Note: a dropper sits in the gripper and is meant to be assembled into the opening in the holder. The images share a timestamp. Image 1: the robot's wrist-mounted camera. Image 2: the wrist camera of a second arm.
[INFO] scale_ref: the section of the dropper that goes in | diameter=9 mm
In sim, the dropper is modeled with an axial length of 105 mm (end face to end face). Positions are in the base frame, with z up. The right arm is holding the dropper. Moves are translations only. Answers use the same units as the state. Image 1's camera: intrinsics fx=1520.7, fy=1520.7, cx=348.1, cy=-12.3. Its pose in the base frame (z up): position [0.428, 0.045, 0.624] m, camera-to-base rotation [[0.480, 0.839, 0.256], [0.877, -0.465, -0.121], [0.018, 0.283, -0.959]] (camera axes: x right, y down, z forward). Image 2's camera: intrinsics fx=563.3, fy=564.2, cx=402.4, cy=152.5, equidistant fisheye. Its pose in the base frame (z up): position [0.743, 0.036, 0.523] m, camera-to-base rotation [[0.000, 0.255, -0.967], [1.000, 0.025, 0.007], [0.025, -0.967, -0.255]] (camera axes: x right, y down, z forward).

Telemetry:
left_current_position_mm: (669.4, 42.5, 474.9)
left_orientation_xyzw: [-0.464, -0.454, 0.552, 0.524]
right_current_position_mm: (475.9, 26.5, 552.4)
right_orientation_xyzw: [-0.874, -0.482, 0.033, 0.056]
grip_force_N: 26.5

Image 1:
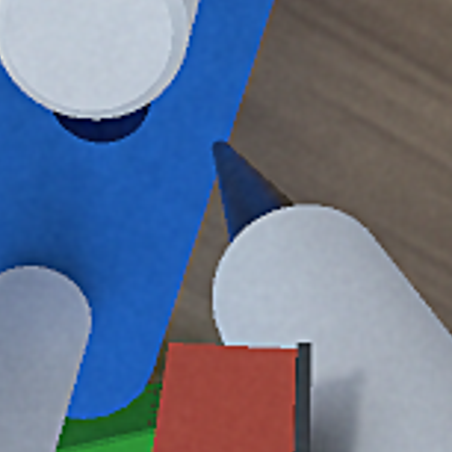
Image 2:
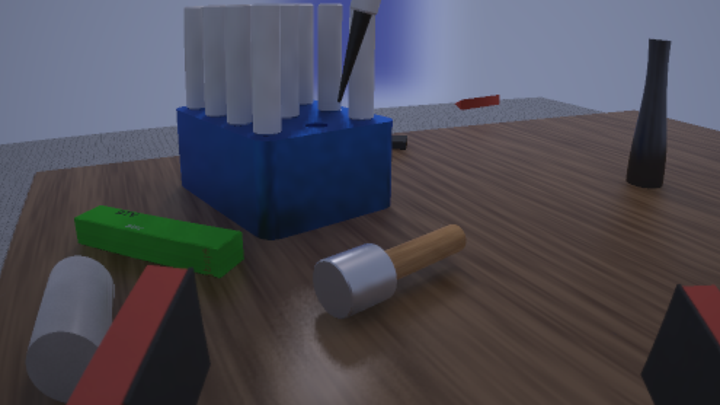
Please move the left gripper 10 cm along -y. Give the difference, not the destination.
(0.0, -100.0, 0.0)
